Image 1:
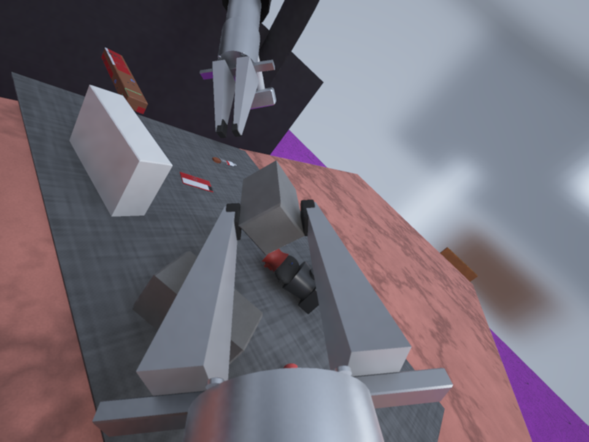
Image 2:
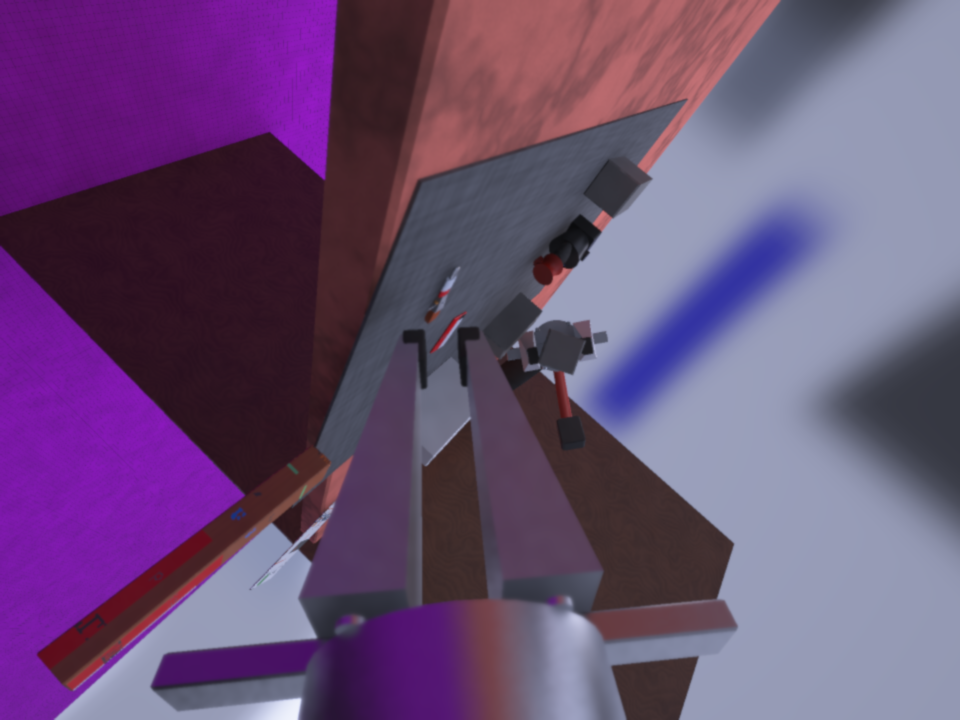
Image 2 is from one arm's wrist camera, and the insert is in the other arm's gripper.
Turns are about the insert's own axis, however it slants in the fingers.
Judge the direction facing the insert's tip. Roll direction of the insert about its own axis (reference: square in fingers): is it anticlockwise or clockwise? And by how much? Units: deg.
30 degrees clockwise
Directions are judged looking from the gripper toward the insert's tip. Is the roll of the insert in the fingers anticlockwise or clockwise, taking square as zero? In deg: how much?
30 degrees anticlockwise
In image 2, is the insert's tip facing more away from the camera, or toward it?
Toward
